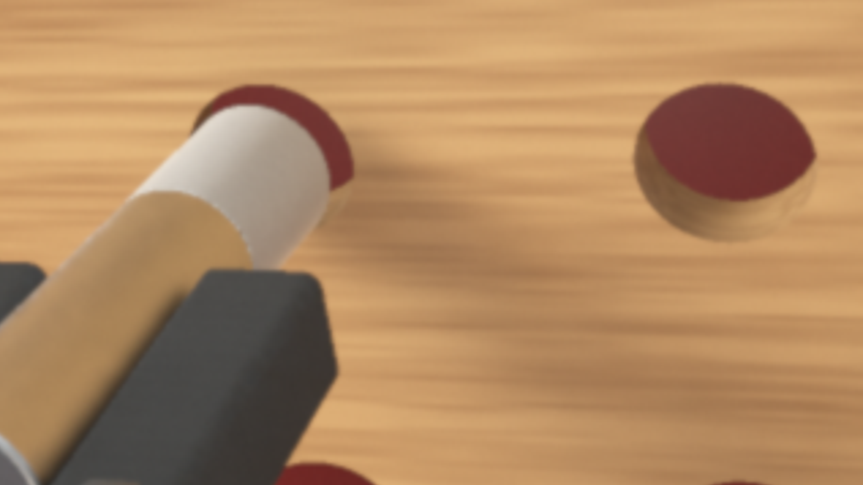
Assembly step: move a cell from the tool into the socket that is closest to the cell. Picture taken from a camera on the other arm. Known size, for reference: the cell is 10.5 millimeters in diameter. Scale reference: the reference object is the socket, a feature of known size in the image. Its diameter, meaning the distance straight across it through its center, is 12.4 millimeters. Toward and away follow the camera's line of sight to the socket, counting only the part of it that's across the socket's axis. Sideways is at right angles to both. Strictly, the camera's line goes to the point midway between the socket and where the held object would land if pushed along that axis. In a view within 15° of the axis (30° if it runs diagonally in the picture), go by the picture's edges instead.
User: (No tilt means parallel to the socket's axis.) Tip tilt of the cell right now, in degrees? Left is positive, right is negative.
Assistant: -7°
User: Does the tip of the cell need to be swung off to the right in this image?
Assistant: No.
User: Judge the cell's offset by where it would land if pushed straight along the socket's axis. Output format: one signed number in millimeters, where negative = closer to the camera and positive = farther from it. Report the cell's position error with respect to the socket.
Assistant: -1.4
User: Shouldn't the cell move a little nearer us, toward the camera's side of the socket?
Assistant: No
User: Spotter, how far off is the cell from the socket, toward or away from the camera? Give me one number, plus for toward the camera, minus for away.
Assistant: +1.4 mm
